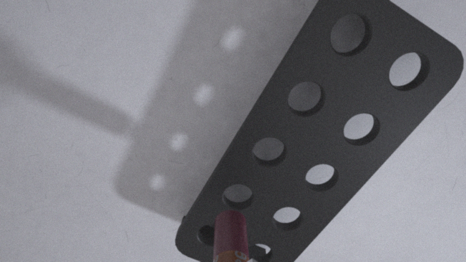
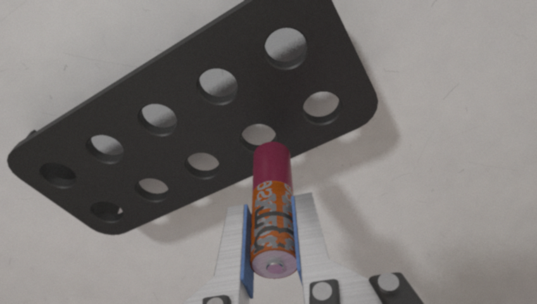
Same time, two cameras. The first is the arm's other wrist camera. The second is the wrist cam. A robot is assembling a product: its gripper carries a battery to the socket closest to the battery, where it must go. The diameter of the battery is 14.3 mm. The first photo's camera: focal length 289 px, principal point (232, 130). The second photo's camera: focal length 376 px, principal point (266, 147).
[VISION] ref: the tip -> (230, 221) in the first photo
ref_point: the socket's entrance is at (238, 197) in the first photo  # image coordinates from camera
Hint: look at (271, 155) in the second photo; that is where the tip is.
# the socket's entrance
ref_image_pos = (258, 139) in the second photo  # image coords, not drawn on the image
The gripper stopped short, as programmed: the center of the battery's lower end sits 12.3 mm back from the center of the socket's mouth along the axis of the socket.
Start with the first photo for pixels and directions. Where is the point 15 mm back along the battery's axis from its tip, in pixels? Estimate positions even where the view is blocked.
(230, 247)
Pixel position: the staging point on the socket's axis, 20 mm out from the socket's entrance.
(238, 227)
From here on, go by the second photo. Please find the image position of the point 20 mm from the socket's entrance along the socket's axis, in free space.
(258, 172)
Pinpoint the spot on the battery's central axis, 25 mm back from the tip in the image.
(273, 201)
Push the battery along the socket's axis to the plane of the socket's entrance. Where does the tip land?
(271, 136)
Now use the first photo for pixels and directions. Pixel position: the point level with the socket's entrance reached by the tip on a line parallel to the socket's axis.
(230, 203)
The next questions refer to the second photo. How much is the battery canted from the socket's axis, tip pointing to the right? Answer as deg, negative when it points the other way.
0.5
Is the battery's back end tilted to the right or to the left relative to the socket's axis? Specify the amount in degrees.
0.5° left
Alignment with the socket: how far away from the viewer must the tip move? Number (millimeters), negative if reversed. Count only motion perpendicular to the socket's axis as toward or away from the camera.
1.4
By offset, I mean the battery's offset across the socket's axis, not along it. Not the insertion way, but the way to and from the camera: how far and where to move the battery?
1.4 mm farther from the camera
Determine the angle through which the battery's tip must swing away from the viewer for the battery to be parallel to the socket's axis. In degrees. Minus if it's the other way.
-2.5
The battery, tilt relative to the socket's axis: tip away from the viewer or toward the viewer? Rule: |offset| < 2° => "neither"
away
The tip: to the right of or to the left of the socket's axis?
right
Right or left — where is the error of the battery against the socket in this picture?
Right
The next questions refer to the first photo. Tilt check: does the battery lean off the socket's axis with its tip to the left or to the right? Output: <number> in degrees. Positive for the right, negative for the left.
-1.7
